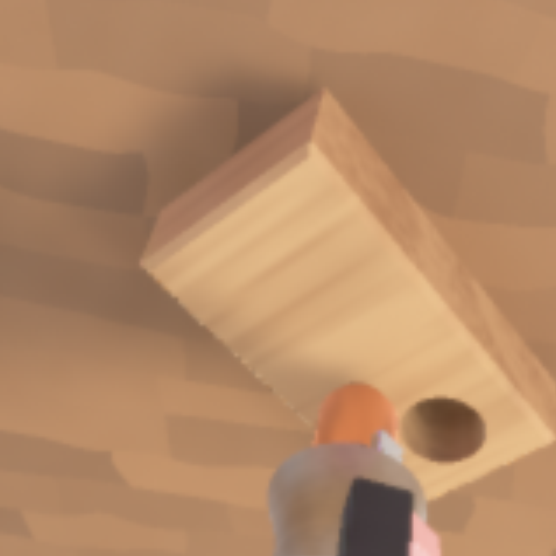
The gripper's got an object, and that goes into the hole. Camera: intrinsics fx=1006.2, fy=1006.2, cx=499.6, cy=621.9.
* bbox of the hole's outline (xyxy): [399, 397, 486, 463]

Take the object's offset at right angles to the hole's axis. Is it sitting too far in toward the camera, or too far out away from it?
Too far in toward the camera

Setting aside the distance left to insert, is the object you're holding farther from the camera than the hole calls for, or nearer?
Nearer
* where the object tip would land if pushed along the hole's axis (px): [360, 404]
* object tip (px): [359, 408]
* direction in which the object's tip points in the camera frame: [-0.02, -0.74, 0.67]
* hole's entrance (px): [443, 431]
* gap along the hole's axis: 1 mm

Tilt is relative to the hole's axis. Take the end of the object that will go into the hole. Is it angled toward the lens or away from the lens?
Away from the lens

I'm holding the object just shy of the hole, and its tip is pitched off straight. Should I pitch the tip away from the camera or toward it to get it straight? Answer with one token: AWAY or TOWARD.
TOWARD
